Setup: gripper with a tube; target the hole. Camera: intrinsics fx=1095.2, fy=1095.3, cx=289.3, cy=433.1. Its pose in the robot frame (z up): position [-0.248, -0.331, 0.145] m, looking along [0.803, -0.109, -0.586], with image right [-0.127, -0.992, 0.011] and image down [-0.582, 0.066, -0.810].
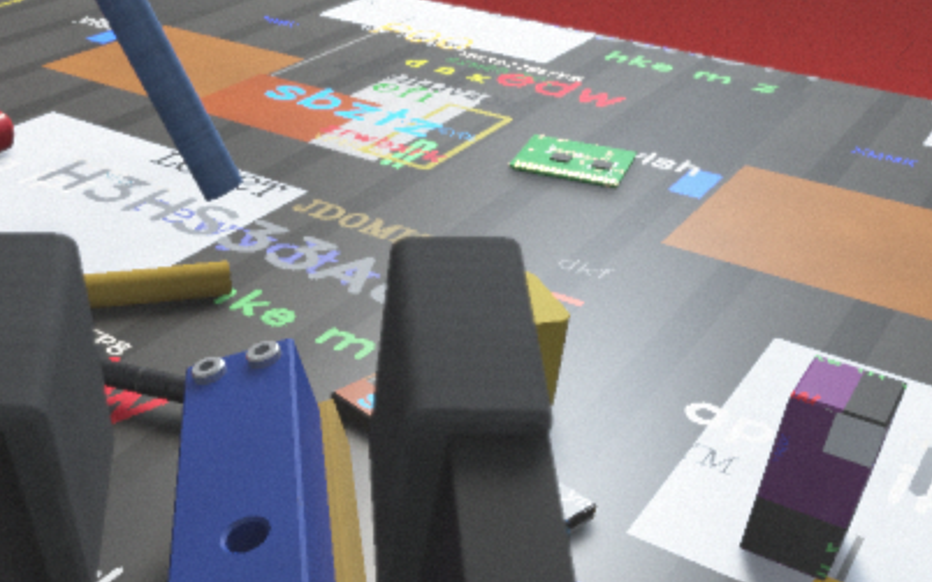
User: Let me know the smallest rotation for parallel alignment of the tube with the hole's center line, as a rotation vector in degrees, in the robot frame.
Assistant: [8, -10, 3]
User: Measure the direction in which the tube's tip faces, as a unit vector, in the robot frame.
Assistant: [-0.21, -0.44, -0.87]
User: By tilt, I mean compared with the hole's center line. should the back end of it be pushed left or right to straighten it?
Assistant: right
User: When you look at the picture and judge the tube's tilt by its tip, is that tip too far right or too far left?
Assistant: The tip is too far right.
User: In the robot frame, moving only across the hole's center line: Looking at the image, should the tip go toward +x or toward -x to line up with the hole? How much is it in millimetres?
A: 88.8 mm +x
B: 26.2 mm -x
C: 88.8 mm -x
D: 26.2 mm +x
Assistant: B
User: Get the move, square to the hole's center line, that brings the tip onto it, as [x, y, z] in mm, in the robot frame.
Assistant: [-26.2, 13.4, -3.6]
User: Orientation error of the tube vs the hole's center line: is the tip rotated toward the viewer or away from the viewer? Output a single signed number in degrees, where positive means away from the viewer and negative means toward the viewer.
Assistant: -12
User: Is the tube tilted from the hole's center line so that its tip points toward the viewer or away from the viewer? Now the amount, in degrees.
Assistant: 12 deg toward
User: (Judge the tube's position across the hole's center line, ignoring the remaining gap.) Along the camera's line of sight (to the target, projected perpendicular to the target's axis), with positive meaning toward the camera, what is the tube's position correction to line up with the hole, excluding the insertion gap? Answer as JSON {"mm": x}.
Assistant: {"mm": 24.2}
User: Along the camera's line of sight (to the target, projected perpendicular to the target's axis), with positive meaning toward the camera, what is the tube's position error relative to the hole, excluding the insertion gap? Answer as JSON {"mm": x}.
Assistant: {"mm": -24.2}
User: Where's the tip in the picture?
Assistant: (224, 190)
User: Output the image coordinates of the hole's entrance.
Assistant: (245, 534)
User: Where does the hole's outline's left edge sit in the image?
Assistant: (224, 543)
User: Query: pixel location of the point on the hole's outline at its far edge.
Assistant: (240, 521)
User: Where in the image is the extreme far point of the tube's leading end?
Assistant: (222, 187)
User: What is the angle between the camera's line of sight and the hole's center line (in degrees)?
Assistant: 52
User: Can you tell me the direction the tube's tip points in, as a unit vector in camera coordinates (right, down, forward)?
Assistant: [0.46, 0.80, 0.39]
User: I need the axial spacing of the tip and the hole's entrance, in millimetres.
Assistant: 42.1
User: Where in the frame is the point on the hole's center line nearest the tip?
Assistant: (138, 302)
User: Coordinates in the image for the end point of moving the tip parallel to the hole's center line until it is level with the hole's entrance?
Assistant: (308, 411)
